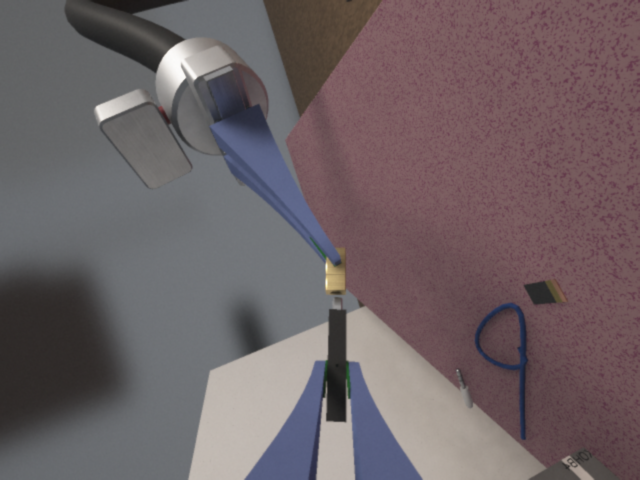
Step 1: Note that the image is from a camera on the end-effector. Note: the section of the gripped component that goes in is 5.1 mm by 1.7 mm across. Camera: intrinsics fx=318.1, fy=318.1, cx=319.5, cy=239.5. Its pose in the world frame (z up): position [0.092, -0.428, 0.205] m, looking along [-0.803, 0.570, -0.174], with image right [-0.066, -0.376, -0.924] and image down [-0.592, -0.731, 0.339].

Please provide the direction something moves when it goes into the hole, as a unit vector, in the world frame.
[0.09, 0.90, -0.42]
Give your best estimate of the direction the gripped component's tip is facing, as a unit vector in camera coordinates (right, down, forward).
[0.04, -0.86, 0.51]
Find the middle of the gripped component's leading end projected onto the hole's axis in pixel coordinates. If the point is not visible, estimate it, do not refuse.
(335,293)
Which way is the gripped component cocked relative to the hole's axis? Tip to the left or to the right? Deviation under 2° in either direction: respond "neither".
neither
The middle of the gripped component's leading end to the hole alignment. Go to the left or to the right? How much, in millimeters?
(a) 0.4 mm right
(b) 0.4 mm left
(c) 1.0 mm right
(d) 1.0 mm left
d
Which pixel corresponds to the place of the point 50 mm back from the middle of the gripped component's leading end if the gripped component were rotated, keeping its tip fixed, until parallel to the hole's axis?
(336,408)
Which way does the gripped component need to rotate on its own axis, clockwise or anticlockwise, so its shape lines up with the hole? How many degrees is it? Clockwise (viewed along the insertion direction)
Hard to tell from this view: probably between 19° clockwise and 28° anticlockwise. A closer look or another angle would help.
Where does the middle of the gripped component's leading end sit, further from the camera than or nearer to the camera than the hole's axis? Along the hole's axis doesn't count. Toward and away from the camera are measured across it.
further
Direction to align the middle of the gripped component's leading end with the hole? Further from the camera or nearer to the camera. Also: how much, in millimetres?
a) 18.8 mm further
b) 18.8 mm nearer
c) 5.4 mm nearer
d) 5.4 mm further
c
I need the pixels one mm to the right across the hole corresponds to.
2.0
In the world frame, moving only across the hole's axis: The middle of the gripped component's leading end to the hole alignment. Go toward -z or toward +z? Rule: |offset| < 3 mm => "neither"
neither
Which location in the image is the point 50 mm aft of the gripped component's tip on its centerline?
(336,408)
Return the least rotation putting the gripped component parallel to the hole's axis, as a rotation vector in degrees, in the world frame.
[0, 0, 0]
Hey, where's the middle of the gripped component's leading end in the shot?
(337,297)
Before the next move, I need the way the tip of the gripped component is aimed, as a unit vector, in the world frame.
[0.09, 0.90, -0.42]
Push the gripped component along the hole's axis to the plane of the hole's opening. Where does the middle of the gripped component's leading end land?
(337,296)
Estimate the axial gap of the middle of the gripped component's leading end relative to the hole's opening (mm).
0.7 mm
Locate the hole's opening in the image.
(335,292)
